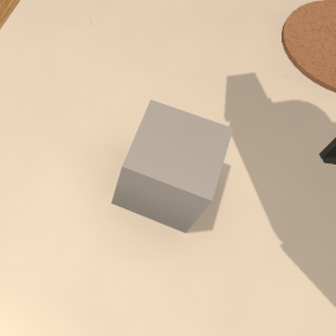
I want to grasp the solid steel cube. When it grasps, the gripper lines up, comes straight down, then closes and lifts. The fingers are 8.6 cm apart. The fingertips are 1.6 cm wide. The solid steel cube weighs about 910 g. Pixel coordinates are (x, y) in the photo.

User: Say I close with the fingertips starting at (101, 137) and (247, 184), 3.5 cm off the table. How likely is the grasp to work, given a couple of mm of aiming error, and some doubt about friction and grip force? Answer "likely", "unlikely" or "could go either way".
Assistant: likely
